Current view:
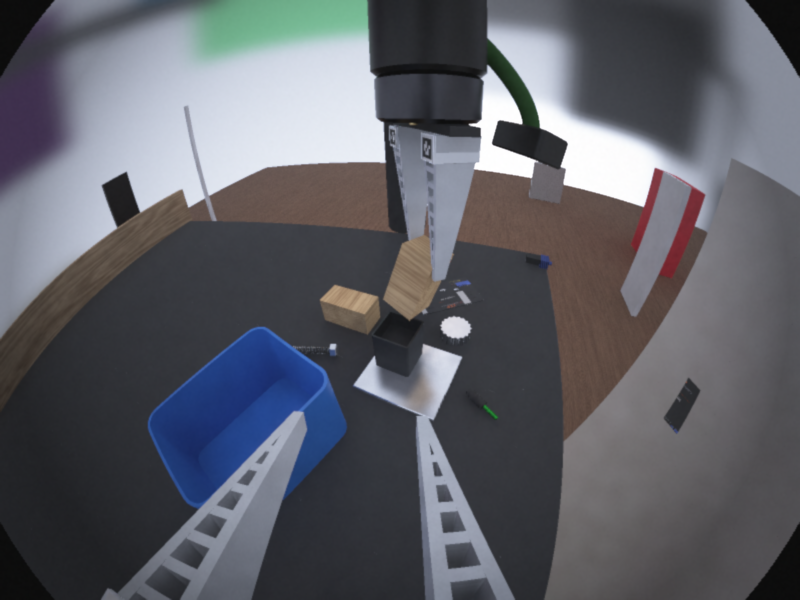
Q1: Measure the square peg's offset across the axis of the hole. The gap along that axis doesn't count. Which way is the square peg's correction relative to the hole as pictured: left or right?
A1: Left
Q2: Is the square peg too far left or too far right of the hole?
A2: right
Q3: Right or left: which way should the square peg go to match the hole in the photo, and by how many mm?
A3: Left, 8.4 mm
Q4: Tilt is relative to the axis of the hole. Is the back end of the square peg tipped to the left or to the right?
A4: right
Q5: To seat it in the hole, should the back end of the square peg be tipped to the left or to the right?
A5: left
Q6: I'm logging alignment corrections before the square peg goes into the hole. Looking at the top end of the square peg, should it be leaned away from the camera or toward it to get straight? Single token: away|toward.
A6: away
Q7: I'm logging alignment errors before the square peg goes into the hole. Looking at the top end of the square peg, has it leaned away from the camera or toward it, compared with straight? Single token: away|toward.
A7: toward
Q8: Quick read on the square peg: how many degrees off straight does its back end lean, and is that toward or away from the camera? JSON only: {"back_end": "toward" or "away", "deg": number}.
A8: {"back_end": "toward", "deg": 2}
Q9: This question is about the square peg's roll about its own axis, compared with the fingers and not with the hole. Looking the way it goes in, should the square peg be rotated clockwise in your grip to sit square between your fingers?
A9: Yes
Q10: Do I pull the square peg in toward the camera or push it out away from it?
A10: Pull it in toward the camera, 17.6 mm.
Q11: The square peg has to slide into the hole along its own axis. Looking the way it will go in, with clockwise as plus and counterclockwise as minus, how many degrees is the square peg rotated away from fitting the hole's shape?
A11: +13°
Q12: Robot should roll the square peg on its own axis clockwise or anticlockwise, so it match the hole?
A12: anticlockwise
